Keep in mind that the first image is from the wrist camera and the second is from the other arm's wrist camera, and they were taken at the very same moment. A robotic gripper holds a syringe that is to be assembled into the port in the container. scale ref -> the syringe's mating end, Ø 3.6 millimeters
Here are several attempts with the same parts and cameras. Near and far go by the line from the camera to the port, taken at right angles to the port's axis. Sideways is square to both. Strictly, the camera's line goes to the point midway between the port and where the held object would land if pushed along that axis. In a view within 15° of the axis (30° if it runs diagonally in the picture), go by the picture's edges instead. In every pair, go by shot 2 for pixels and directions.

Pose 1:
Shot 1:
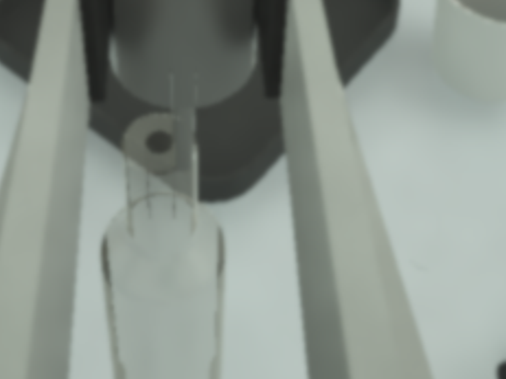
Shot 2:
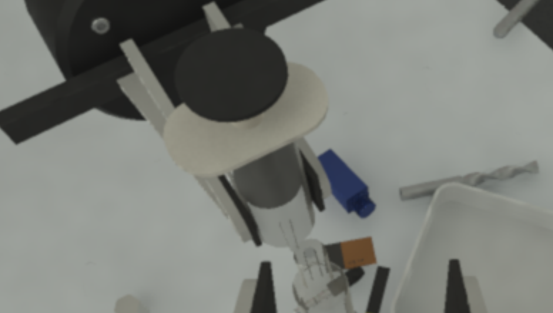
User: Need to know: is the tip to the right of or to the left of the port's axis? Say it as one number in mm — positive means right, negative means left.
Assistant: -4.4
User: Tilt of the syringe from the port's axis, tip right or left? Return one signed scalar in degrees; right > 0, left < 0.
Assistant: 0
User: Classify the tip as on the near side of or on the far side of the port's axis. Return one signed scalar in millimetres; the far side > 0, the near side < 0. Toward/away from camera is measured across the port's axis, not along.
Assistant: 3.2

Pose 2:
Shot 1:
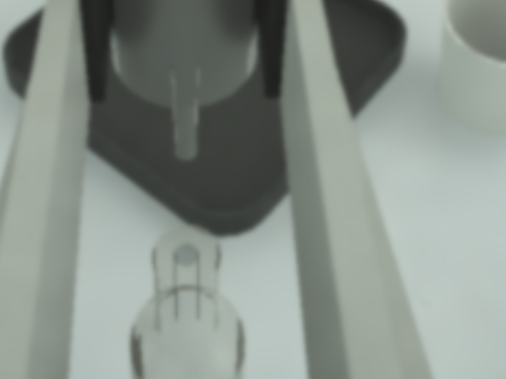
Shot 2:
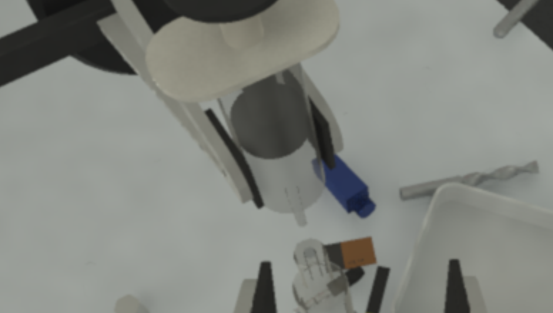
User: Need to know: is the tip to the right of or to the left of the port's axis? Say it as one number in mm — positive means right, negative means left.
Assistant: 0.5
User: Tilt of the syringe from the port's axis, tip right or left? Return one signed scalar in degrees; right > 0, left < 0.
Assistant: 0
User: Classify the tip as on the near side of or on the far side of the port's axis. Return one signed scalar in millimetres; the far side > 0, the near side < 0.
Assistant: -2.3

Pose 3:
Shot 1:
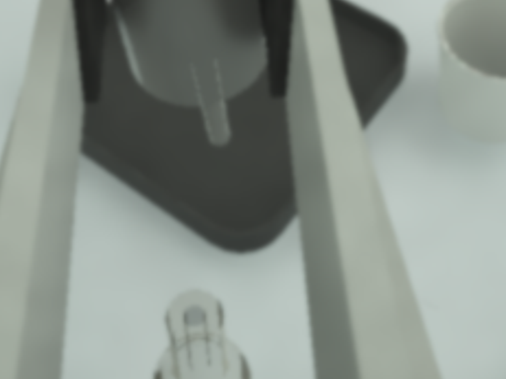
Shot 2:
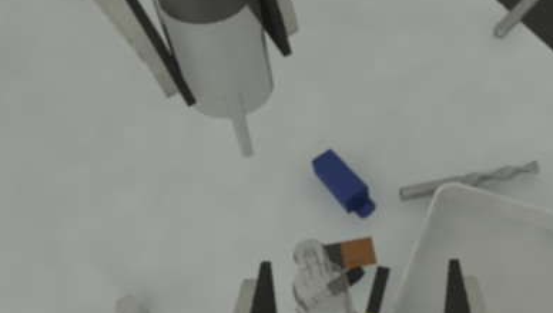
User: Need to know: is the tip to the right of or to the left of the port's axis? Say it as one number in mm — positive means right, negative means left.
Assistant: -7.2
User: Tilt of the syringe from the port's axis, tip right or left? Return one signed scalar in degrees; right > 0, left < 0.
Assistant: -4

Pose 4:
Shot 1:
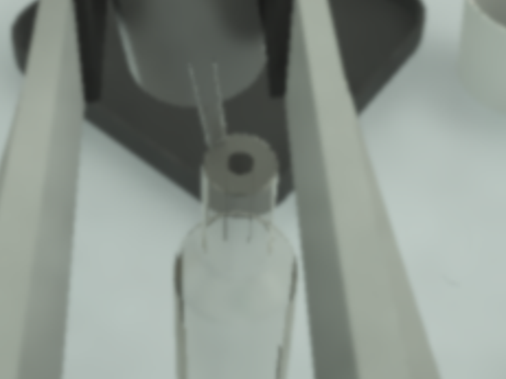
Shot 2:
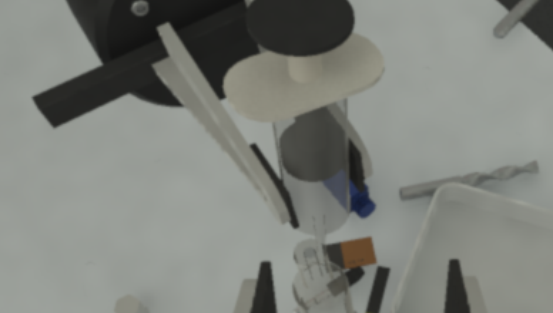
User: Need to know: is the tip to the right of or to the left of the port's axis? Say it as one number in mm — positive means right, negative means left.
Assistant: 4.0
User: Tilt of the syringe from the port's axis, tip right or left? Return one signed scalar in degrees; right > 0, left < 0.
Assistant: -6
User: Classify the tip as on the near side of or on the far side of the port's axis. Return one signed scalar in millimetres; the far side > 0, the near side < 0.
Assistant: -1.7
